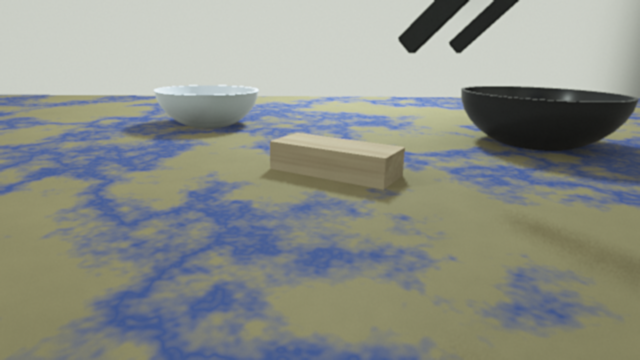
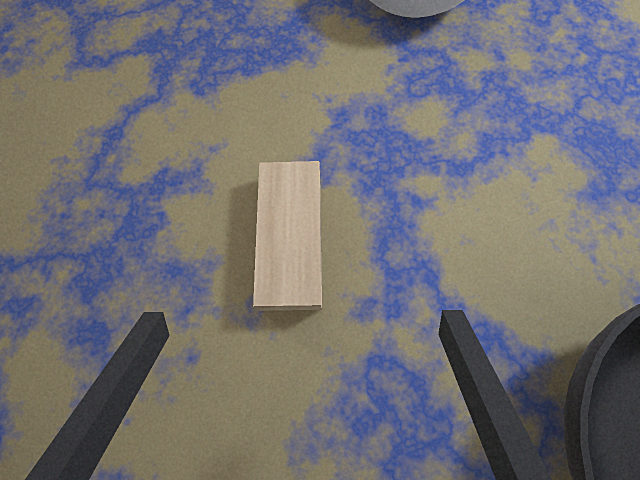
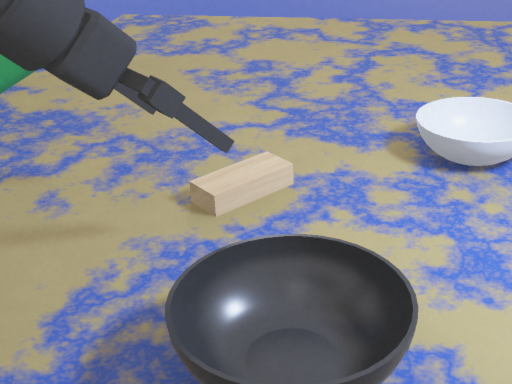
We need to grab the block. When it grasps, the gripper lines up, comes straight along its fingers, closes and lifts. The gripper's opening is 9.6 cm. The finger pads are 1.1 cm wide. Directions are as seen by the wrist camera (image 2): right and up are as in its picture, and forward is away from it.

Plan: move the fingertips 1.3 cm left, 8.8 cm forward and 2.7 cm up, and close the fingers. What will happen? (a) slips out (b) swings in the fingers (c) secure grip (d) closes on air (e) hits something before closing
c

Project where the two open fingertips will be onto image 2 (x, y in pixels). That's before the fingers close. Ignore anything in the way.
(208, 244) and (369, 242)

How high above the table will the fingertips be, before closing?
1.0 cm

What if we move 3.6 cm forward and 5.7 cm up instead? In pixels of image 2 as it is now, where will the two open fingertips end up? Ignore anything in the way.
(201, 178) and (412, 174)

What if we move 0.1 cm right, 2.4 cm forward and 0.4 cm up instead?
(194, 299) and (422, 297)

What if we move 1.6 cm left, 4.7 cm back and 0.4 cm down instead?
(10, 385) and (437, 384)

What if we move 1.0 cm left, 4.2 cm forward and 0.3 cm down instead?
(183, 307) and (388, 306)
